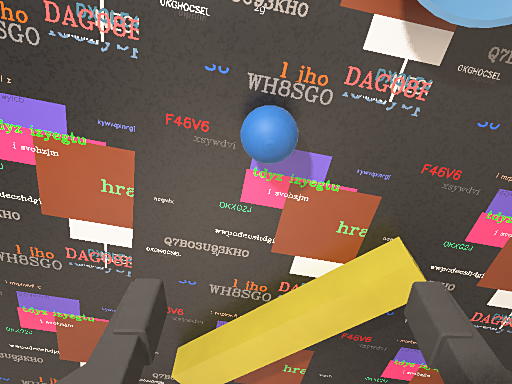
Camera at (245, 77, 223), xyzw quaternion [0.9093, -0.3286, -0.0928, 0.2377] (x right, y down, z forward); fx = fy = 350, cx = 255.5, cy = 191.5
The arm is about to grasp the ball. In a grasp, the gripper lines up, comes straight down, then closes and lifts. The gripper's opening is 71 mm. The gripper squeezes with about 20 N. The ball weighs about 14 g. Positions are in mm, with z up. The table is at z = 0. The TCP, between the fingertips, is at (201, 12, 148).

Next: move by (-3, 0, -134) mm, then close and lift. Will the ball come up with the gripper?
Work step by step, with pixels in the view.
Open fingertips: (213, 137) and (326, 138)
Their height above the table: 14 mm
Way in: clear.
The fingers overlap it by 21 mm from their tips.
Width at the pads: 35 mm
Once gripped, the pads press on it head-on.
Weight: about 14 g
Center of mass: (269, 135), 3 mm horizontally from the middle of where it's gripped
The pads can hold that.
Answer: Yes
